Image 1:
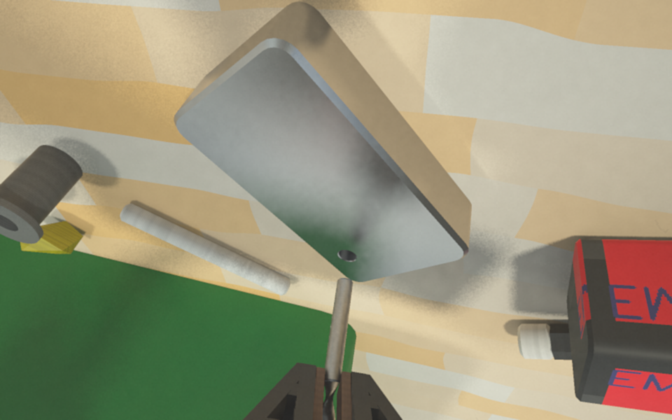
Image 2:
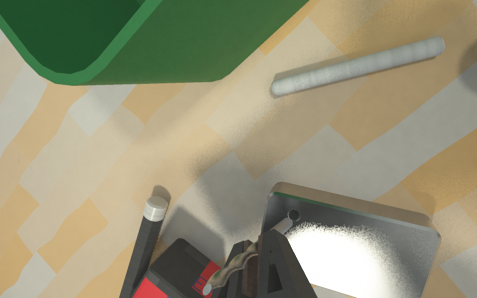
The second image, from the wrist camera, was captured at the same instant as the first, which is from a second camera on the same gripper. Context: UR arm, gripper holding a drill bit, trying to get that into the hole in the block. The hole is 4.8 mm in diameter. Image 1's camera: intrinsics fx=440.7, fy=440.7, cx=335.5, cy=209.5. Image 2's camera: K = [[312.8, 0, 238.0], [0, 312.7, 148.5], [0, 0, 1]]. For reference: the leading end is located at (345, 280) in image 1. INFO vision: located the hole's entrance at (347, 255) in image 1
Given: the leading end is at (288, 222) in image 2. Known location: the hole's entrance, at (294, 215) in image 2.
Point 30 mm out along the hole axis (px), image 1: (315, 367)
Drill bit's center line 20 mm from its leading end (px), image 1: (334, 362)
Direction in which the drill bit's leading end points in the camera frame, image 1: [0.14, -0.88, 0.46]
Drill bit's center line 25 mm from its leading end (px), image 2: (259, 245)
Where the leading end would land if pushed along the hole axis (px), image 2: (290, 215)
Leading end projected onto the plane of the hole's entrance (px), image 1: (351, 258)
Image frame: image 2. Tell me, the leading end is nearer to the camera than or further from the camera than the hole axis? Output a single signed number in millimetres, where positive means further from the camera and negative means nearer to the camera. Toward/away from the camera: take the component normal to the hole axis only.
0.5
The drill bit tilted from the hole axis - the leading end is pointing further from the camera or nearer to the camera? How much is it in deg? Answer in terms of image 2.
2° further
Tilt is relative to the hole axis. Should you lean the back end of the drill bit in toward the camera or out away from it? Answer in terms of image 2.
away
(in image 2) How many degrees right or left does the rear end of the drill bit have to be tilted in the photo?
13° right.
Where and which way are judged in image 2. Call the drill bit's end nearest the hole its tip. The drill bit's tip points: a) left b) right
b
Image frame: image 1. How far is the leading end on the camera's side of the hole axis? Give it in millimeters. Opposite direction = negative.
-0.6
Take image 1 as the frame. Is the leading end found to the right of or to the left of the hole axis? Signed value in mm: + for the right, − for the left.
1.2
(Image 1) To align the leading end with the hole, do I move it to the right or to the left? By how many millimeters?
1.2 mm left
